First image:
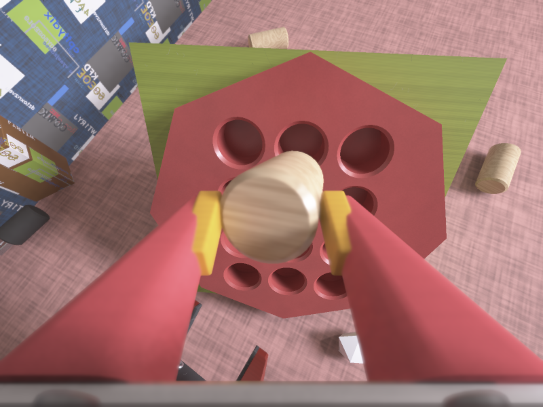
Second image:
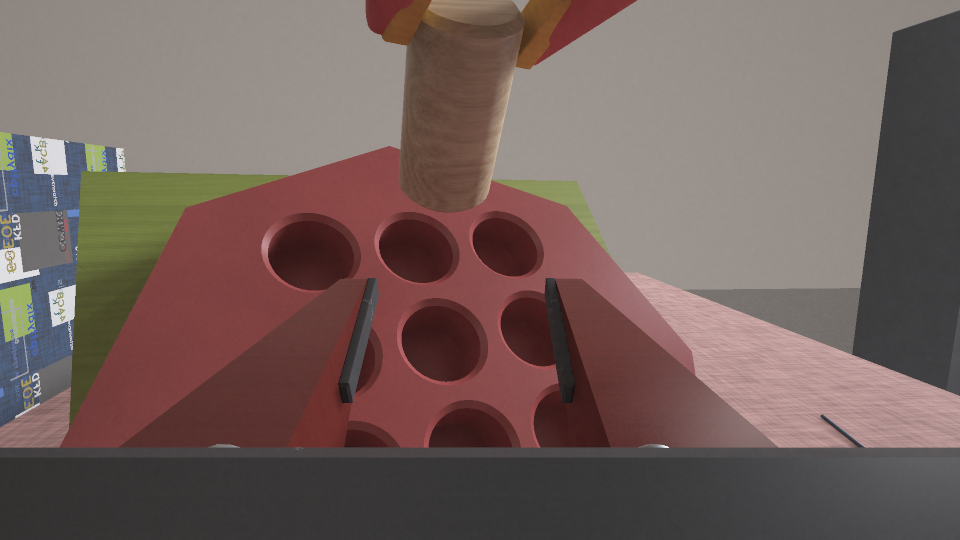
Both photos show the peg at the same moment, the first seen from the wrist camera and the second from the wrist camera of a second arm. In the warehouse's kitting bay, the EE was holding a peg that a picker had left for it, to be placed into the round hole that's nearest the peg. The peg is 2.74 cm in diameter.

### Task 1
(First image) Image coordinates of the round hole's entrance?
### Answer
(301, 148)
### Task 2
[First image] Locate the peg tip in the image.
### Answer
(293, 180)
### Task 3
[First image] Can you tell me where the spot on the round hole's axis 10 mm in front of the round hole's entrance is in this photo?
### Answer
(301, 154)
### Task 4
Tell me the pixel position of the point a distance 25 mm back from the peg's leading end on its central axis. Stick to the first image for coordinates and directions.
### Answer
(284, 193)
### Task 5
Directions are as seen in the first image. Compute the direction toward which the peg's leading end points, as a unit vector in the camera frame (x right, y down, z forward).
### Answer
[0.22, -0.28, 0.93]
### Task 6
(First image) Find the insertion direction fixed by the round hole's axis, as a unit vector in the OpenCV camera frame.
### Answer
[0.09, -0.50, 0.86]
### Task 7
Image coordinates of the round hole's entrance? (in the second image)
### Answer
(418, 247)
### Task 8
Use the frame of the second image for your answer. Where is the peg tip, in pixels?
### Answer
(443, 187)
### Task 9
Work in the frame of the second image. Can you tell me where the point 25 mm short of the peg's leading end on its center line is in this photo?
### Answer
(453, 113)
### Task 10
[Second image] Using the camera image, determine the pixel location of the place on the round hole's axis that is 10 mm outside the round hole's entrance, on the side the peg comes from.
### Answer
(425, 231)
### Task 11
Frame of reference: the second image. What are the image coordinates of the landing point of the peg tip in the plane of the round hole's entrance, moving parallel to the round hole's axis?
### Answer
(411, 255)
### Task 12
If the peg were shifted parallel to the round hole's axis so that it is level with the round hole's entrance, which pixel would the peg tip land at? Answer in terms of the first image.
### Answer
(294, 154)
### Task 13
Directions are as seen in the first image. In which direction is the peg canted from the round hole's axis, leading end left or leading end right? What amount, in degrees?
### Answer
7 degrees right
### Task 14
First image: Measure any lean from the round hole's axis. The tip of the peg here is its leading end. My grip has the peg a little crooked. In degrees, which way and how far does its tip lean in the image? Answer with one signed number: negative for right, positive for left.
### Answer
-7°
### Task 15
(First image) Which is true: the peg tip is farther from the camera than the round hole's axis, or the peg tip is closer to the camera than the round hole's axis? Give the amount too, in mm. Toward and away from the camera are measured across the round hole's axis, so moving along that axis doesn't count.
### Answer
3.2 mm farther
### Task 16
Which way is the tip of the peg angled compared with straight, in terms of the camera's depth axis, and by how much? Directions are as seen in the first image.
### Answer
Away from the camera, 13°
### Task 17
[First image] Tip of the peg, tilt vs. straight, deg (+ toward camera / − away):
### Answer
-13°
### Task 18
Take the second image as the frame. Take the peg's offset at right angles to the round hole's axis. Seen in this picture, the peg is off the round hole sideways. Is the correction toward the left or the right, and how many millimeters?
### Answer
Toward the right, 1.0 mm
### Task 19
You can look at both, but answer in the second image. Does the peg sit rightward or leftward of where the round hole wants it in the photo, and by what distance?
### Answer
Leftward, 1.0 mm
